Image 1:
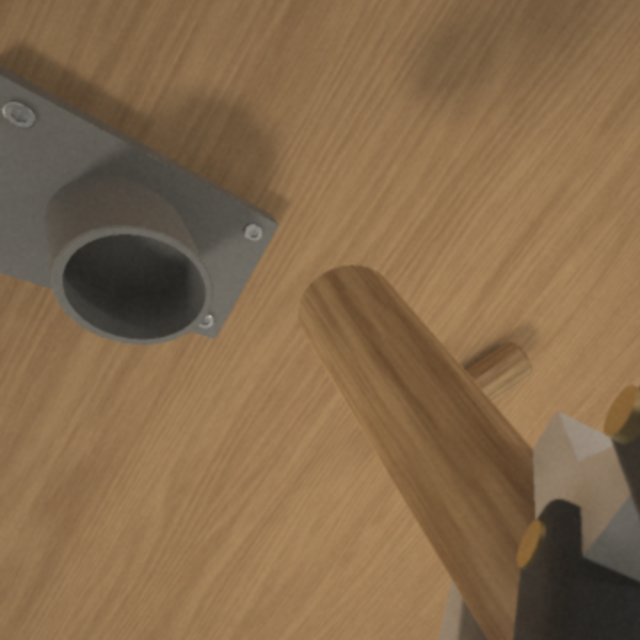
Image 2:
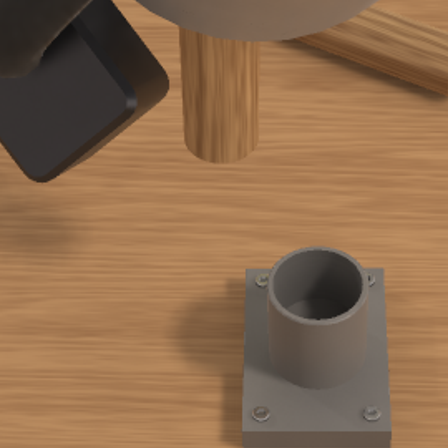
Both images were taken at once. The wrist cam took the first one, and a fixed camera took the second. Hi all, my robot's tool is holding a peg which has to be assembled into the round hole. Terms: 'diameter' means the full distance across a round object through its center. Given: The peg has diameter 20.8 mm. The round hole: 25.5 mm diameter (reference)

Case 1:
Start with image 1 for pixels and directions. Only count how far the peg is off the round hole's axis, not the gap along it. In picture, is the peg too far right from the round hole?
Yes

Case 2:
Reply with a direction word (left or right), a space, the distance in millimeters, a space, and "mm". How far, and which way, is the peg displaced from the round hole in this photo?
right 35.4 mm
